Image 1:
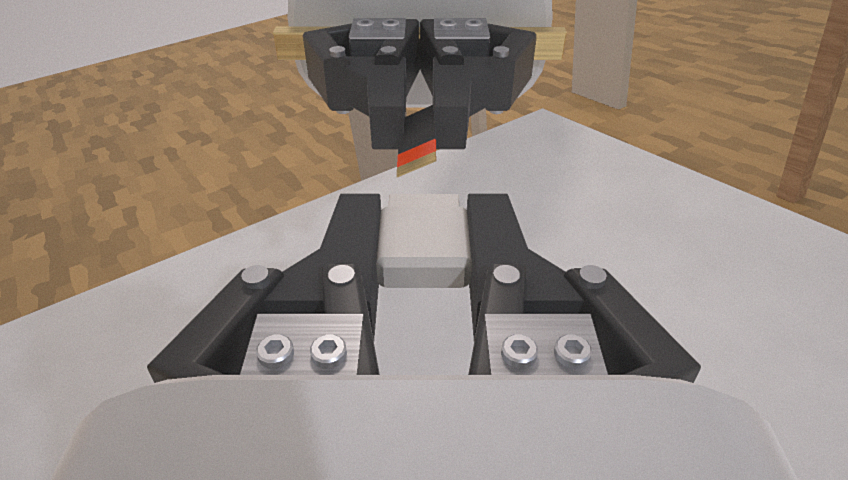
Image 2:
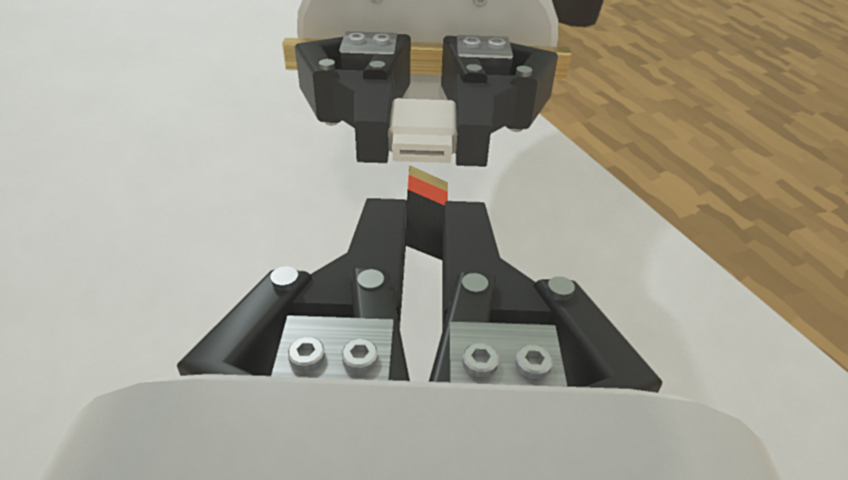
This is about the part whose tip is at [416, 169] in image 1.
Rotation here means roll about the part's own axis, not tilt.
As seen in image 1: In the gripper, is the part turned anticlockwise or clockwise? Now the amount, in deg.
Anticlockwise, 26°
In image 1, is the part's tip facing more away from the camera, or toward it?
Toward
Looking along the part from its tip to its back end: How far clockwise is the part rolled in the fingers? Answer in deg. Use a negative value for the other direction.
-26
